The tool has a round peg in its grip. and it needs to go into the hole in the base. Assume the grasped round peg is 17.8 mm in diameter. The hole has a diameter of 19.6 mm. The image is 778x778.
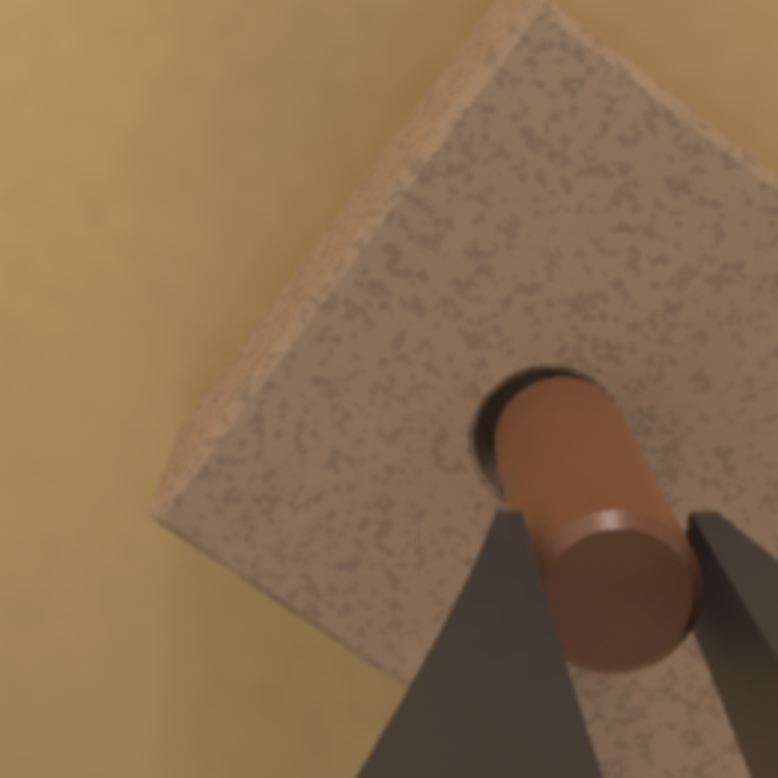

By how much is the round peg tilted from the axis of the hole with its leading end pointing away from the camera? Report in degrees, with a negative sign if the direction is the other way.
2
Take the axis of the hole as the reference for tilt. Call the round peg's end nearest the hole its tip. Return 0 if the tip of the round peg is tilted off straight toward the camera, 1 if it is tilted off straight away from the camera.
1
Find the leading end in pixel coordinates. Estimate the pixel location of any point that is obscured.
(560, 438)
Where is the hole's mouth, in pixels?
(546, 440)
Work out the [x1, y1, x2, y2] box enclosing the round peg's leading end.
[504, 384, 615, 491]
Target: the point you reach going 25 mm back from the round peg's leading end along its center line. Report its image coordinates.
(581, 499)
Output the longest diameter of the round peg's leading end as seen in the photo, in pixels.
112
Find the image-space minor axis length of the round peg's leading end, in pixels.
106
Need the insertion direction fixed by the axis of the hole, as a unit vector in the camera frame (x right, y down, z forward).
[0.00, -0.27, 0.96]
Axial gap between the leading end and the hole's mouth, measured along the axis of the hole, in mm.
1.7 mm
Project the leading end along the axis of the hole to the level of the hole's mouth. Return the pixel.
(558, 434)
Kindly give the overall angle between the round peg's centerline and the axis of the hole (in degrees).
2
